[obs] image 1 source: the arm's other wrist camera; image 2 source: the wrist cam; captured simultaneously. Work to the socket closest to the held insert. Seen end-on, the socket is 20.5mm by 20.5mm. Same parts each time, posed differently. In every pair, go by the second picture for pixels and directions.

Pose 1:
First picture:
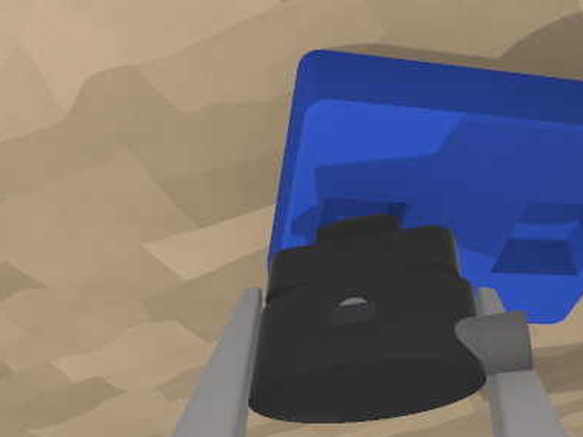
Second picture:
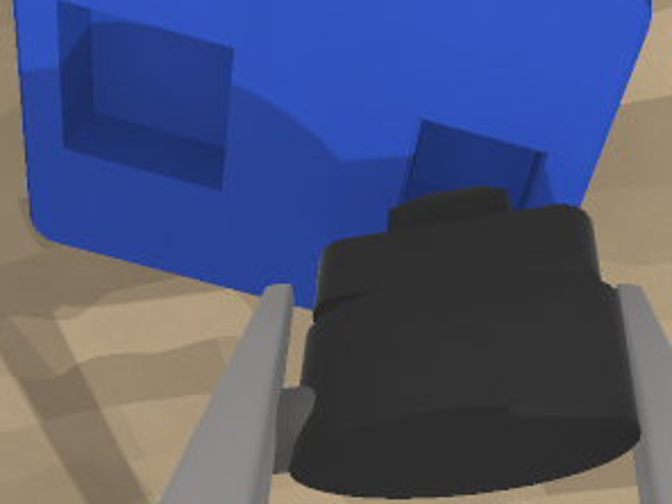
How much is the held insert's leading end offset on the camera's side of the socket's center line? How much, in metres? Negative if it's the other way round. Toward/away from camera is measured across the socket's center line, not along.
-0.0031

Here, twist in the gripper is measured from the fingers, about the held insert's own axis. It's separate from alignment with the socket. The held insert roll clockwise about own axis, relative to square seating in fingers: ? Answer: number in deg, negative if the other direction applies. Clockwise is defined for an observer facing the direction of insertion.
-12.3

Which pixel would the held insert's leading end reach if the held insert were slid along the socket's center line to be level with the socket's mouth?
[461, 203]

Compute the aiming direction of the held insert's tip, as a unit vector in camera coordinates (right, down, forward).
[0.00, -0.74, 0.68]

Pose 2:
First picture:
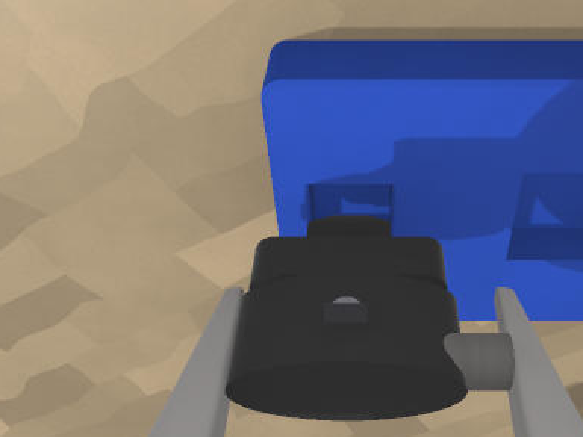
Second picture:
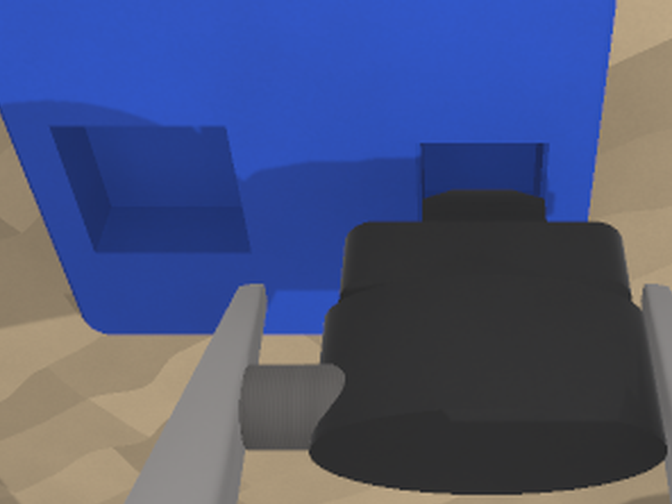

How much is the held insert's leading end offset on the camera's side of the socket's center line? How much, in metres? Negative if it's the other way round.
0.0000

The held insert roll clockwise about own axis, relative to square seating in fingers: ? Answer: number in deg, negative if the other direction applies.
0.0

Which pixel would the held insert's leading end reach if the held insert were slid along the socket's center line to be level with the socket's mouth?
[481, 193]

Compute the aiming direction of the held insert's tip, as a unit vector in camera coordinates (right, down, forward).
[0.00, -0.74, 0.68]

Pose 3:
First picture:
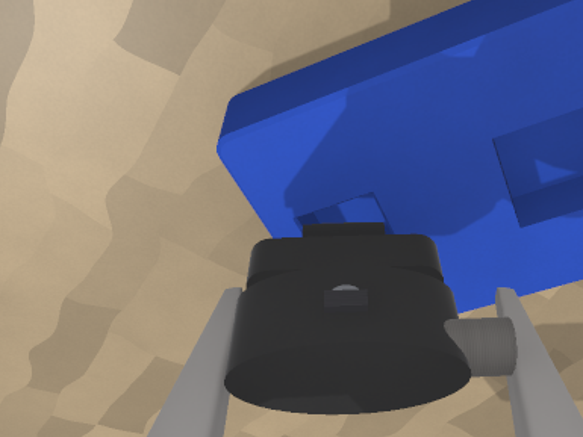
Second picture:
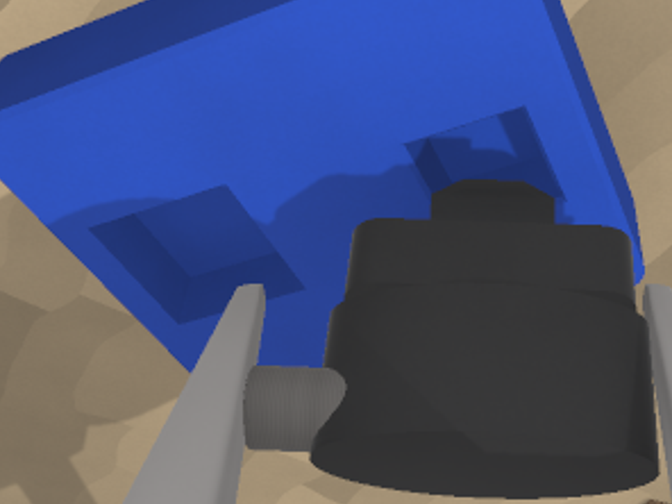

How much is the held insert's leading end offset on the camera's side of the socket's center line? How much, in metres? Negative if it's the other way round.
-0.0024

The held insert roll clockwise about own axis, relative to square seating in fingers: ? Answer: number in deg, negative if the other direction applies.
-0.2

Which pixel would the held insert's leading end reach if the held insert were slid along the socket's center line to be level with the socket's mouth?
[492, 185]

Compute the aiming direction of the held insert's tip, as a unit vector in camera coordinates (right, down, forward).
[0.05, -0.82, 0.57]

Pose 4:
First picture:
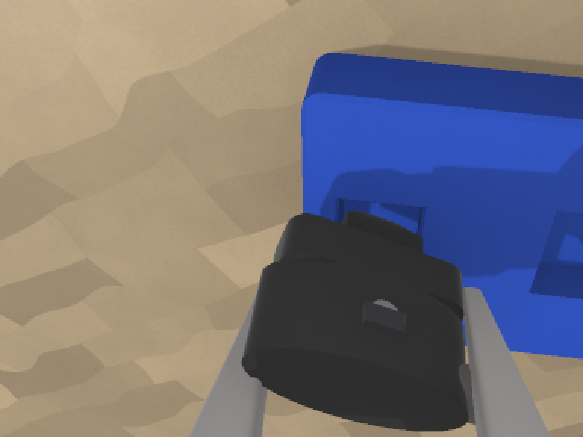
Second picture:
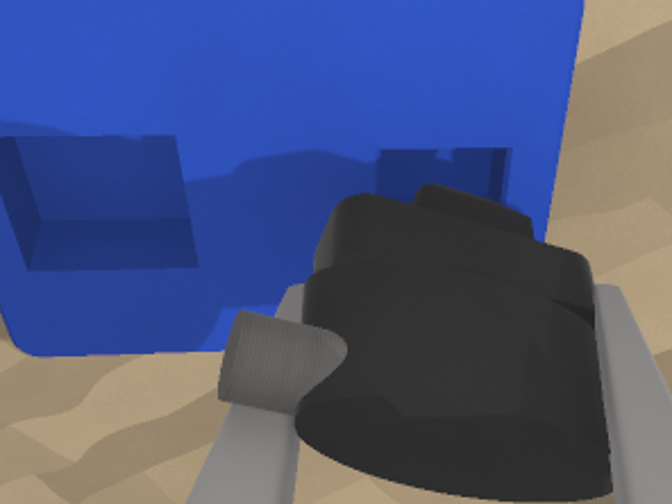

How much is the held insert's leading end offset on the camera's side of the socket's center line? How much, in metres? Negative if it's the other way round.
-0.0024

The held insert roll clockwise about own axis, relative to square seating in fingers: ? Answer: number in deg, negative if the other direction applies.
23.2

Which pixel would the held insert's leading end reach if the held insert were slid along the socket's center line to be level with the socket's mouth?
[450, 210]

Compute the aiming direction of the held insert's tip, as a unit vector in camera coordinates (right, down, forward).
[-0.05, -0.73, 0.68]

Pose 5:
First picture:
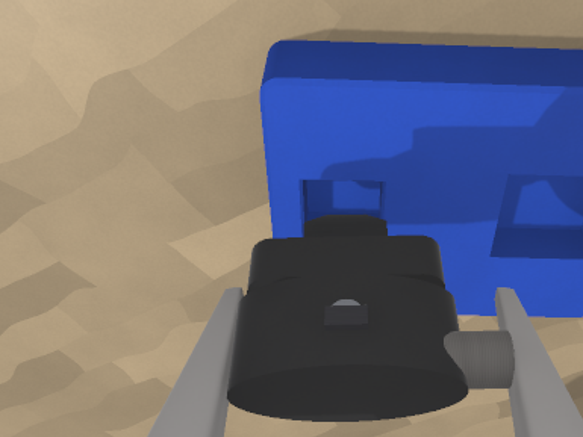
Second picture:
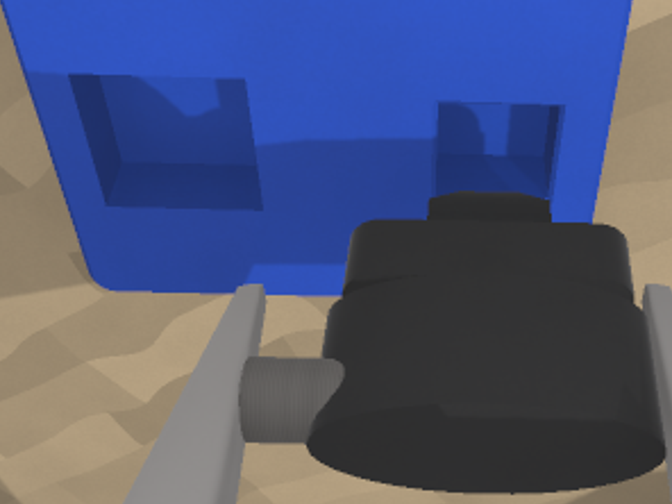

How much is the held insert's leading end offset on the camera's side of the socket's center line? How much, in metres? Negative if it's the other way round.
-0.0039

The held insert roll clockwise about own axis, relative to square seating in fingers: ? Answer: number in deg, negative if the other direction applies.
0.0

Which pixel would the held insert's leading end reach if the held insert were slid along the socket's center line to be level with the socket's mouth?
[486, 172]

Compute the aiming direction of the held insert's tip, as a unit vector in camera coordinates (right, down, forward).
[0.03, -0.72, 0.69]
